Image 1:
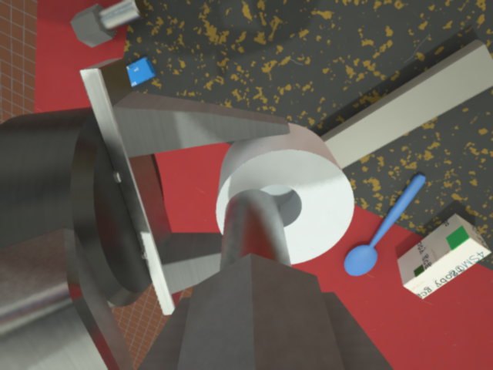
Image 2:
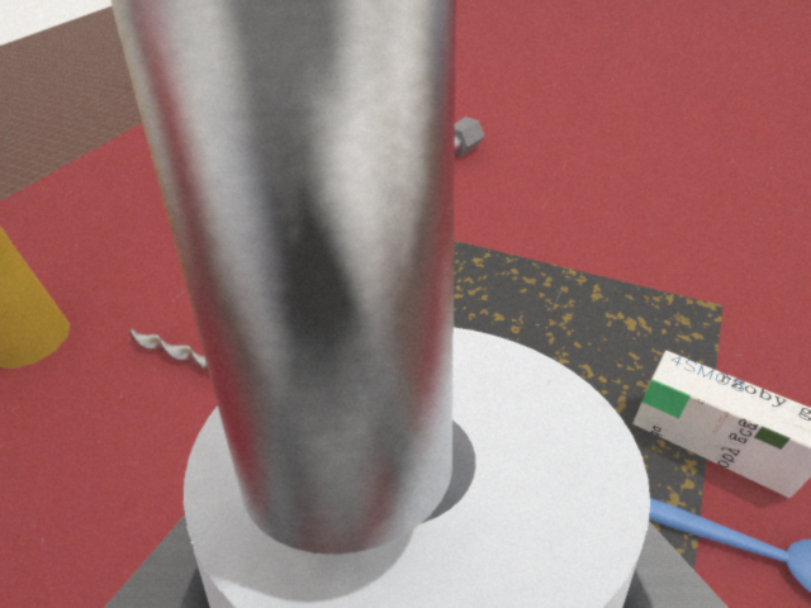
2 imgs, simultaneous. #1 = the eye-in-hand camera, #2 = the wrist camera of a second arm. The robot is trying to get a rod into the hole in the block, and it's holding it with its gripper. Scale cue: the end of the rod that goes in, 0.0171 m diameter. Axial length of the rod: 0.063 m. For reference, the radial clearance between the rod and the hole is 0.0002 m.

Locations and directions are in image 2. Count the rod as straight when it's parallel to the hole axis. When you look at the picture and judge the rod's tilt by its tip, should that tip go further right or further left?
The tip should go further left.
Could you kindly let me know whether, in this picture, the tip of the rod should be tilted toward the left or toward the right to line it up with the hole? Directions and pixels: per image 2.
The tip should be tilted toward the left.
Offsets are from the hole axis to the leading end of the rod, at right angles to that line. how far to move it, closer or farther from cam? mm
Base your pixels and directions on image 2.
farther, 7 mm
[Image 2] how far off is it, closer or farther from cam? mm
closer, 7 mm
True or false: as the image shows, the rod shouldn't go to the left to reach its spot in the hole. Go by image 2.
True
